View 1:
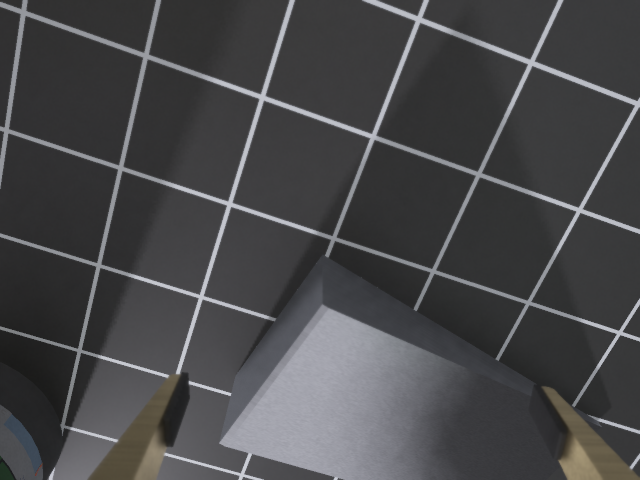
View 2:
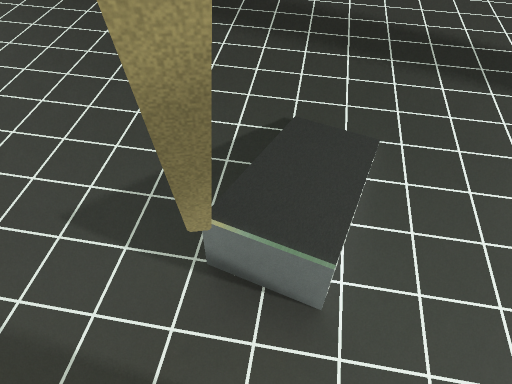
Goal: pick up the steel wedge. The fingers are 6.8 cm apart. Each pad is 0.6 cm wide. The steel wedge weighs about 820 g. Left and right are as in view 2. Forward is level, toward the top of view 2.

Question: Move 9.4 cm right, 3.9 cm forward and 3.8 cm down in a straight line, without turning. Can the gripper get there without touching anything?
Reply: Yes.
